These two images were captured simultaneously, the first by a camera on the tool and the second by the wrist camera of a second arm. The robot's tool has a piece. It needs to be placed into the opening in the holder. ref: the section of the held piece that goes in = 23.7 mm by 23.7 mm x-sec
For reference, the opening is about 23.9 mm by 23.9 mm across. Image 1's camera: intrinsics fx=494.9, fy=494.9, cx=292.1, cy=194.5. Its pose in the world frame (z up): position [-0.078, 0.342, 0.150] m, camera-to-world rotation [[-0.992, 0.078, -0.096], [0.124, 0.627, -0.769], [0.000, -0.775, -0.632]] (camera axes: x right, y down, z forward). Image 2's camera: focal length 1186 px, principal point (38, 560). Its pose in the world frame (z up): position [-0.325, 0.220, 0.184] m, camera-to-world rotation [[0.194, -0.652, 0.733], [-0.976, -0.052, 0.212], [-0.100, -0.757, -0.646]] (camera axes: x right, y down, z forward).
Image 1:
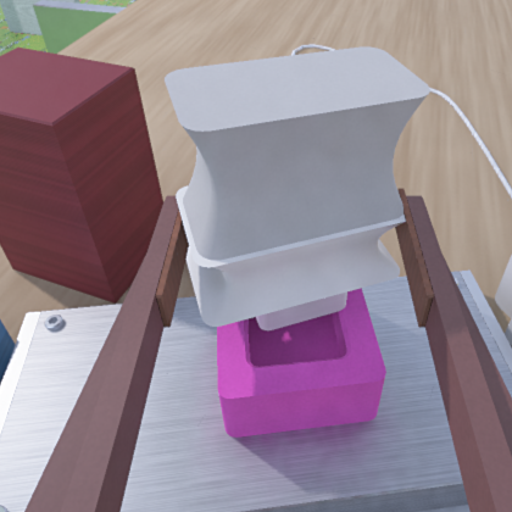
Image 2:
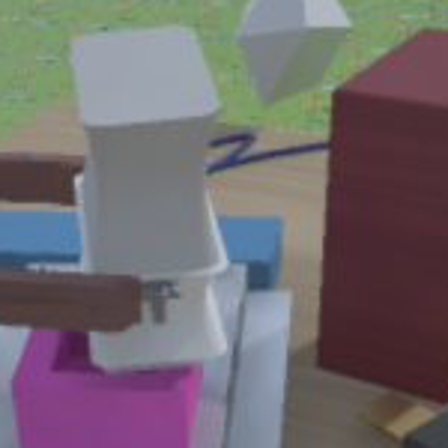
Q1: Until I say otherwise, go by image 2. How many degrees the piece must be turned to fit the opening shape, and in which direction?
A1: 13° clockwise

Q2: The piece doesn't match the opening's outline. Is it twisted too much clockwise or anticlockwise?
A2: anticlockwise

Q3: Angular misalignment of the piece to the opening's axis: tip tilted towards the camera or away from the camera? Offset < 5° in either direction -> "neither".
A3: neither

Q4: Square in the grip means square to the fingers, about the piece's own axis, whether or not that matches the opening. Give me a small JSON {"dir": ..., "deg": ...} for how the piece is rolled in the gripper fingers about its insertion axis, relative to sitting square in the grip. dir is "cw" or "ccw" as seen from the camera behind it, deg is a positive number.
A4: {"dir": "ccw", "deg": 20}
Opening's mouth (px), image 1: (293, 318)
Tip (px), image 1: (290, 288)
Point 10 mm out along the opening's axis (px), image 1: (293, 293)
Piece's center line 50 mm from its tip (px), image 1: (295, 130)
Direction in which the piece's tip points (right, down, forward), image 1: [-0.02, 0.78, 0.62]
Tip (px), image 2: (150, 342)
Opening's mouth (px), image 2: (109, 342)
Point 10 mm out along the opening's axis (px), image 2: (106, 304)
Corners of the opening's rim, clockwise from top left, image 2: (67, 316), (166, 317), (154, 371), (48, 369)
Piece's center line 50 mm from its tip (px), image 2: (142, 126)
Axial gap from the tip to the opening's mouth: 0.5 mm
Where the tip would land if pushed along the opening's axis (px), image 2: (150, 344)
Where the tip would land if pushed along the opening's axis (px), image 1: (290, 289)
